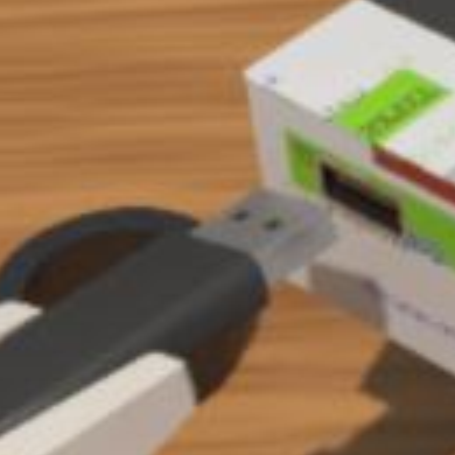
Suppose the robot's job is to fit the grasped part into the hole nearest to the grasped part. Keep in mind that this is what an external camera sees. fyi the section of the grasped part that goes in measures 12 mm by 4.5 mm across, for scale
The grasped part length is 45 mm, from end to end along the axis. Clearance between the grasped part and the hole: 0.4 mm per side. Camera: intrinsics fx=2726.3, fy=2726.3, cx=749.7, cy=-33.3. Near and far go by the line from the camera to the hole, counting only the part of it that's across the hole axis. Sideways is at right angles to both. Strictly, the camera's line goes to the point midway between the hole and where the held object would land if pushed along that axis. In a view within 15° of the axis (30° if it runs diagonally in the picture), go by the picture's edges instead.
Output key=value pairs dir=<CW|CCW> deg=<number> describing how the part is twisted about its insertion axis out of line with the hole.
dir=CCW deg=13
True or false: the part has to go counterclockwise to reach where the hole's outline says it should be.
False.
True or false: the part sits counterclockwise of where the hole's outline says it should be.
True.
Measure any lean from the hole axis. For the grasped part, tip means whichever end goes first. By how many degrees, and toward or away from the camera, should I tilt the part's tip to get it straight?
2 degrees, toward the camera.
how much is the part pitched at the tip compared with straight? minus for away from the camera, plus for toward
-2°
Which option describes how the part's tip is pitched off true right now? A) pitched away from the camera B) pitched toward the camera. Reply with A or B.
A
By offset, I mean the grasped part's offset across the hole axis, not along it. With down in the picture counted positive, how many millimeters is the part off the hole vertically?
-2.7 mm
